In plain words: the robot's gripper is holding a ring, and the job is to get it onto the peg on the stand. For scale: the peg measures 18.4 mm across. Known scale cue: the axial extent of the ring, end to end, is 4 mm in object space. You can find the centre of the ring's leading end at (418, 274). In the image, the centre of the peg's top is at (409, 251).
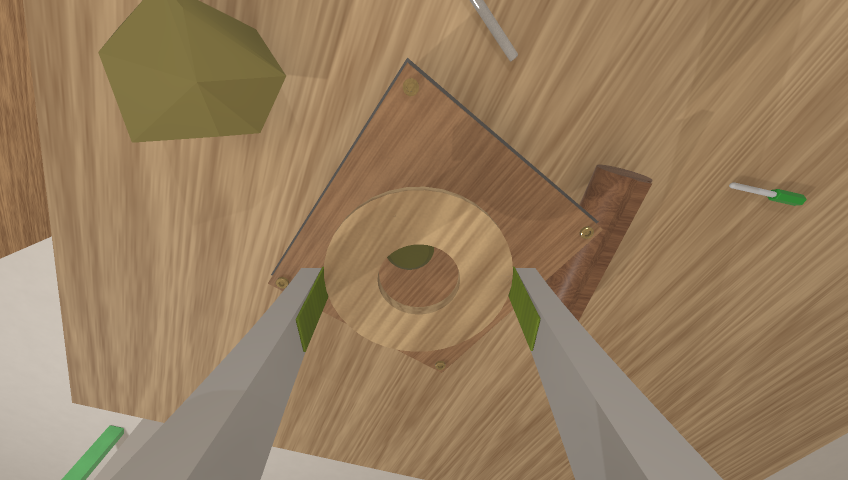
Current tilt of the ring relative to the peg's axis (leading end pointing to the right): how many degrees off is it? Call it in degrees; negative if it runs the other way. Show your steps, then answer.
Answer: Leading end at (418, 274)
10 mm back along its center line: (419, 291)
If it were straight, that would be at (418, 292)
The difference has a component of 0.1 px to the right
At about 3.17 px/mm, that's 0.1 / 3.17 = 0.0 mm
Its back end leans asin(0.0 / 10) = 0° that way
=> 0
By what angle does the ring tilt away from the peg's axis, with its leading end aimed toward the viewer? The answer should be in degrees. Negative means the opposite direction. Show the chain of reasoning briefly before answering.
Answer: If it were straight, the ring would be seen about 34° from end-on
It's seen about 32° from end-on
Its back end leans 34 - 32 = 2° toward the viewer, so its leading end points away from the viewer
=> -2
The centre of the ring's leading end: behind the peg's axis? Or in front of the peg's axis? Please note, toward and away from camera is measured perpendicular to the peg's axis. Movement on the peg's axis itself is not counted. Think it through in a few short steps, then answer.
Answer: Leading end at (418, 274), peg at (409, 251)
Gap along the axis ≈ 8.4 mm
Pushed straight on, it lands at (418, 261)
Its miss has a component of 10.0 px away from the viewer
Scale that way ≈ 2.35 px/mm
Offset = 10.0 / 2.35 = 4.3 mm
=> Behind
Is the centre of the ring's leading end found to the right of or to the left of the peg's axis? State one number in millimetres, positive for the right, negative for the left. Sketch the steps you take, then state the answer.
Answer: Leading end at (418, 274), peg at (409, 251)
Gap along the axis ≈ 8.4 mm
Pushed straight on, it lands at (418, 261)
Its miss has a component of 10.2 px to the right
Scale that way ≈ 2.74 px/mm
Offset = 10.2 / 2.74 = 3.7 mm
=> +3.7
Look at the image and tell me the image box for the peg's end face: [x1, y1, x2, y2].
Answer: [389, 233, 428, 268]
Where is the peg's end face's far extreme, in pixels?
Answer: (408, 268)
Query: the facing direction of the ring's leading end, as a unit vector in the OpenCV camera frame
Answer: [-0.02, -0.43, 0.90]
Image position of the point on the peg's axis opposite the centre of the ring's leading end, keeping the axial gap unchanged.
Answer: (408, 264)
